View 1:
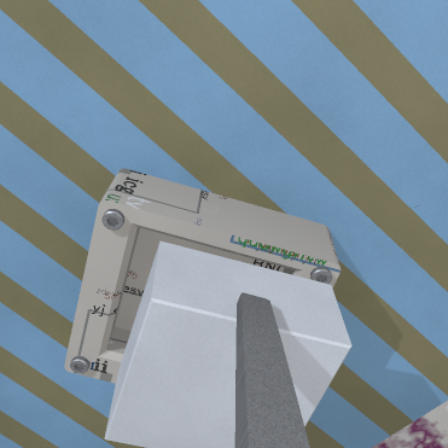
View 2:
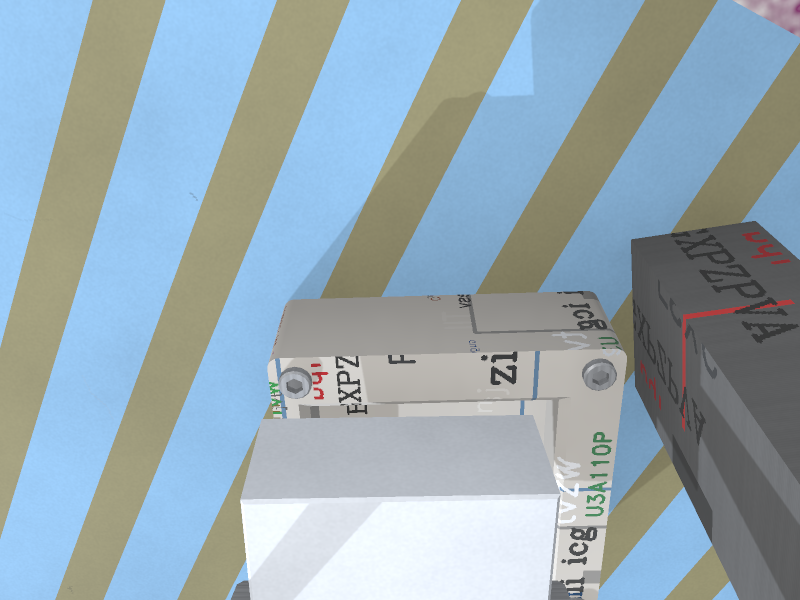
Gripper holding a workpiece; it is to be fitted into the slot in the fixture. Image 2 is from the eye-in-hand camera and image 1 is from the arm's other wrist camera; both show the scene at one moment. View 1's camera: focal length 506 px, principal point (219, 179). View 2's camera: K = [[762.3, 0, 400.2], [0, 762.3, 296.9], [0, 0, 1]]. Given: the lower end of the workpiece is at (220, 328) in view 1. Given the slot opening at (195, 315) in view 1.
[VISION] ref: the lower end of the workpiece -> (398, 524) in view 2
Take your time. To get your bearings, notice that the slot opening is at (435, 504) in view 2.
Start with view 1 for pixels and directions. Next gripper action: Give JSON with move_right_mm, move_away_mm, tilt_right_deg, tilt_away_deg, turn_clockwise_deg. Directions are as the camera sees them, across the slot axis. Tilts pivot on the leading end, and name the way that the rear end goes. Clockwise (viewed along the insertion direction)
{"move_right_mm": -8.3, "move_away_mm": 6.8, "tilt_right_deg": -4, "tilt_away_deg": -2, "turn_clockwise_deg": -2}
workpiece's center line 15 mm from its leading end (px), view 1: (221, 366)
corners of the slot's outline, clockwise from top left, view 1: (136, 230), (295, 273), (246, 390), (104, 353)
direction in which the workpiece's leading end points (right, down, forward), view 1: [-0.02, -0.44, 0.90]
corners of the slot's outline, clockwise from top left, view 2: (308, 411), (560, 405), (546, 585), (327, 590)
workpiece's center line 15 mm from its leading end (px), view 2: (399, 577)
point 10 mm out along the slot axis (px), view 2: (437, 537)
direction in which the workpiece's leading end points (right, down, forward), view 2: [-0.03, -0.39, 0.92]
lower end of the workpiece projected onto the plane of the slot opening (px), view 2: (398, 481)
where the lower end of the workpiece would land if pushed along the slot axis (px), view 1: (221, 302)

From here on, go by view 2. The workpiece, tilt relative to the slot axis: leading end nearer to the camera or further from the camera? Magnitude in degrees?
4° further

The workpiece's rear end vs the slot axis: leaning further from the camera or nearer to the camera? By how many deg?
4° nearer
